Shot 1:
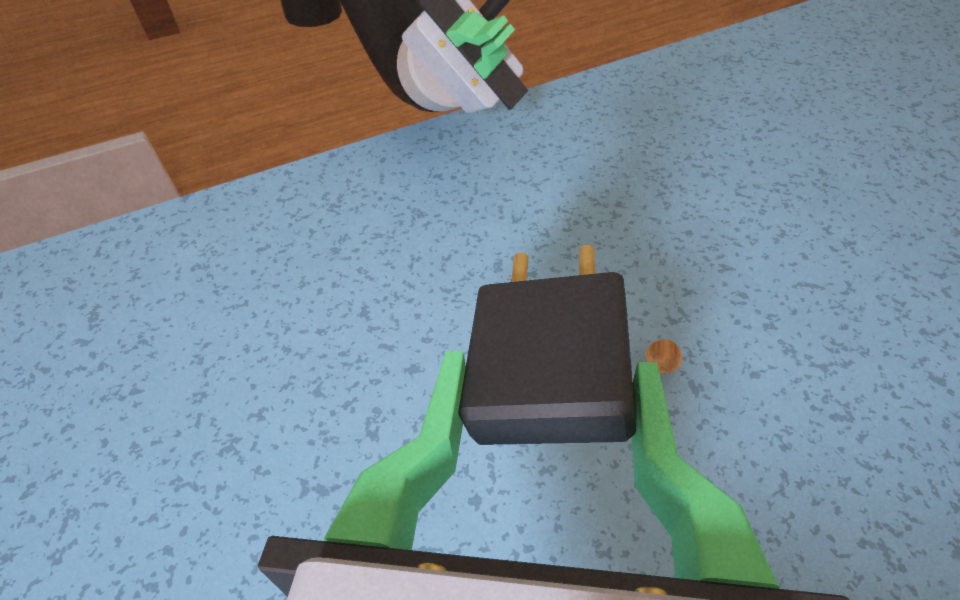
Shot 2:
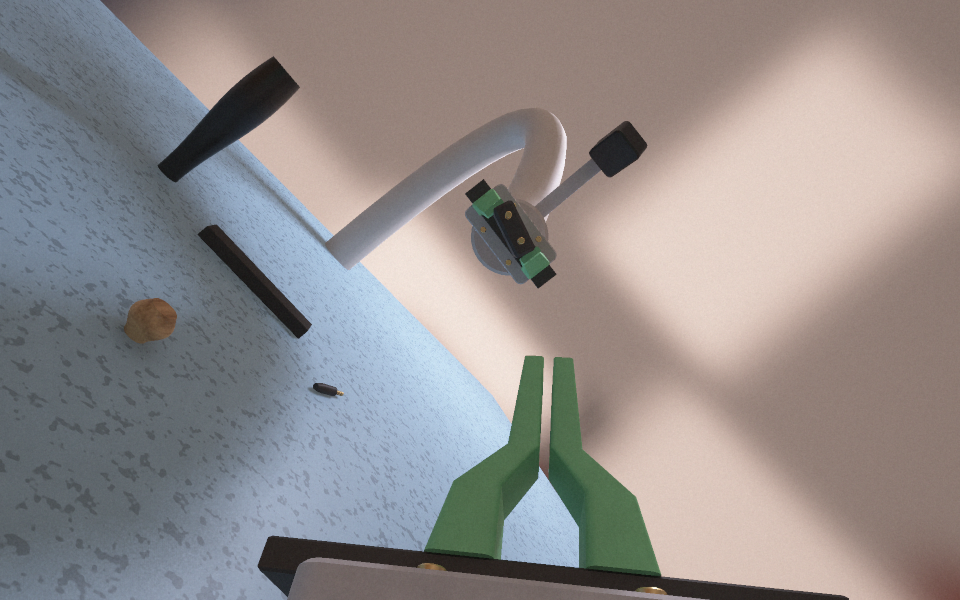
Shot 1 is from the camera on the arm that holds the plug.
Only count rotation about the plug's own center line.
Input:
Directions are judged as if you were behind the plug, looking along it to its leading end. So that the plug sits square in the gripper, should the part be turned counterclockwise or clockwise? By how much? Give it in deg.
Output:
11° clockwise
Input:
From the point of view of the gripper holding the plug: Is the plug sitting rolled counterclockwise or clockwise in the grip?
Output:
counterclockwise
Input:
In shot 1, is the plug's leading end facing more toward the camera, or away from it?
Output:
away
